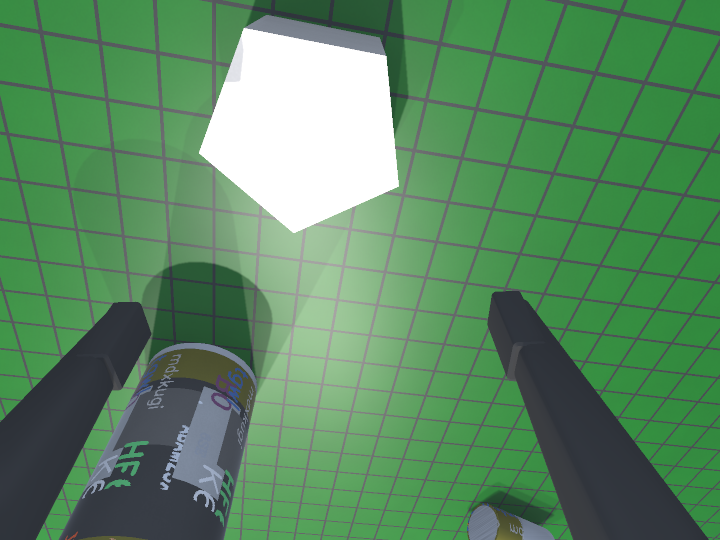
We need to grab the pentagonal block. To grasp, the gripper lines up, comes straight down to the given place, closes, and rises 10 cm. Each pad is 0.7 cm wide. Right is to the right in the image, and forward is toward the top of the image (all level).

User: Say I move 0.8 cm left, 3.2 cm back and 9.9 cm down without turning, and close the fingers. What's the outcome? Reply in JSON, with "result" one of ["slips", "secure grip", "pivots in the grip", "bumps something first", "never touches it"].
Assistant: {"result": "never touches it"}
